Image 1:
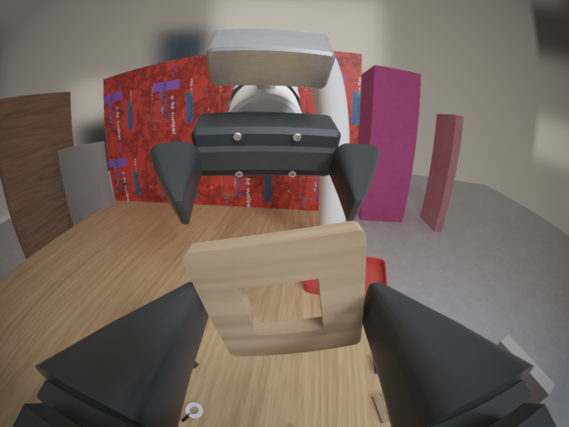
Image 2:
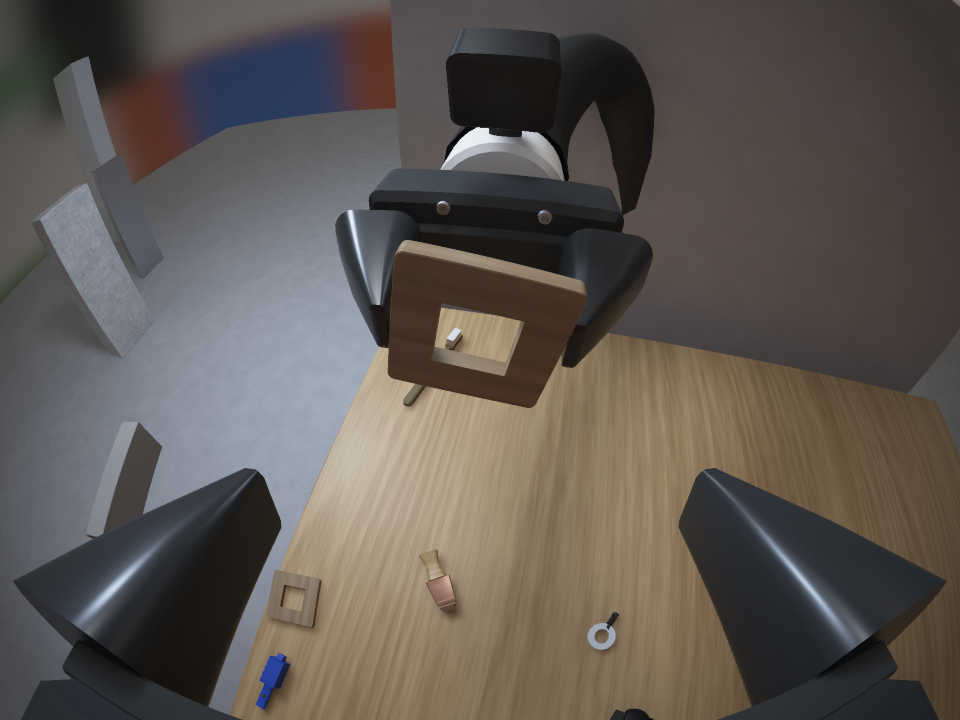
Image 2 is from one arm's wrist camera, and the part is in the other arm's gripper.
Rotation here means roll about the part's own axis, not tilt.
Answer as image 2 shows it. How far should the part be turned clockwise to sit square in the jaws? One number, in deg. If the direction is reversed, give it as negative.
-9
